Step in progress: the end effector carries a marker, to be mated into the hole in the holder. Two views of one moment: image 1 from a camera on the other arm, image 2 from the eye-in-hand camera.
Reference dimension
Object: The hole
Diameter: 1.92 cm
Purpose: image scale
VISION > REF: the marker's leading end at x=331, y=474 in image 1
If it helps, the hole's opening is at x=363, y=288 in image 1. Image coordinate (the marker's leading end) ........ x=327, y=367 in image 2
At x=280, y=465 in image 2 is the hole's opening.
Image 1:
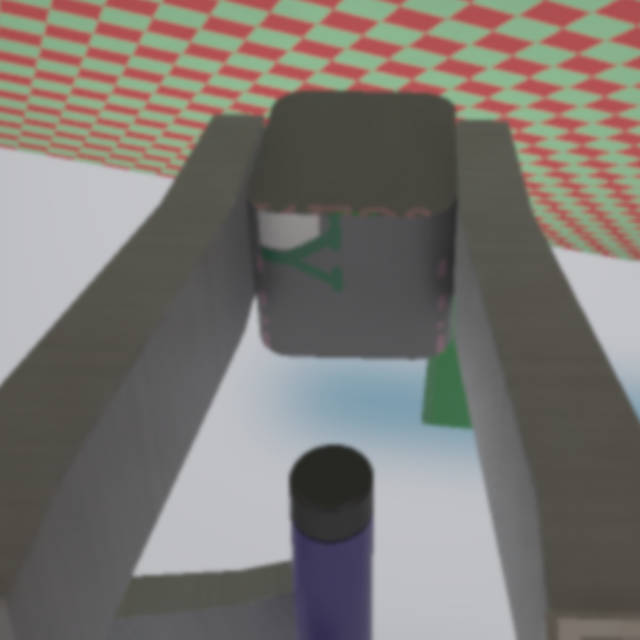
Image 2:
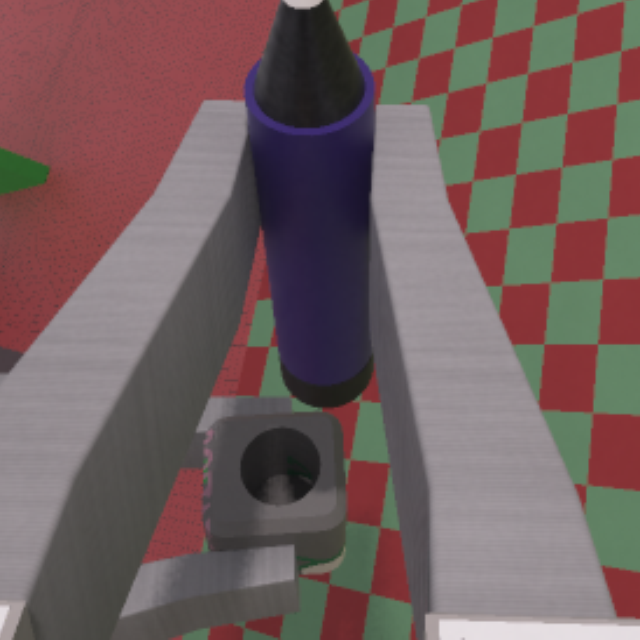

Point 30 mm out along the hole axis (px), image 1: x=366, y=414
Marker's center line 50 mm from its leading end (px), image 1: x=334, y=624
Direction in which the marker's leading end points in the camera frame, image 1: [0.04, -0.88, -0.47]
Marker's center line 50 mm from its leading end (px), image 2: x=317, y=210
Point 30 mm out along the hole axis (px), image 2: x=276, y=404
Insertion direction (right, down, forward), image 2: [-0.04, 0.71, 0.70]
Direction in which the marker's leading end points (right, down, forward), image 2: [-0.01, 0.70, 0.72]
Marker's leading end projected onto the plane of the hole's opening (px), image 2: x=327, y=498
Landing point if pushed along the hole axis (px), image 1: x=319, y=245
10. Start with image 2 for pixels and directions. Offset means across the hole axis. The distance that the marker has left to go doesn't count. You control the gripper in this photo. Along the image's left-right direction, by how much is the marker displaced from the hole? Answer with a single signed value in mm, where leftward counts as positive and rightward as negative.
-10.7 mm
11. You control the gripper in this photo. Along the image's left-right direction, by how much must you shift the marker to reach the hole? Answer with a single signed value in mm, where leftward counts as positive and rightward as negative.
+10.7 mm
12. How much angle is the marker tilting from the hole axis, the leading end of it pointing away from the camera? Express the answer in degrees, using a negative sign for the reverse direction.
+1
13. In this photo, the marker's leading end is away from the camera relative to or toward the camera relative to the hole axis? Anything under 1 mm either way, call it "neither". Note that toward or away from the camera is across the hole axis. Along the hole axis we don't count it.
Toward
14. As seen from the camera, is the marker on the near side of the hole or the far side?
near
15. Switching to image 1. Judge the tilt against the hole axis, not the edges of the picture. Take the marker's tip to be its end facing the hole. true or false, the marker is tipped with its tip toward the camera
false
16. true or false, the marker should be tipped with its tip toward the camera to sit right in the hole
true
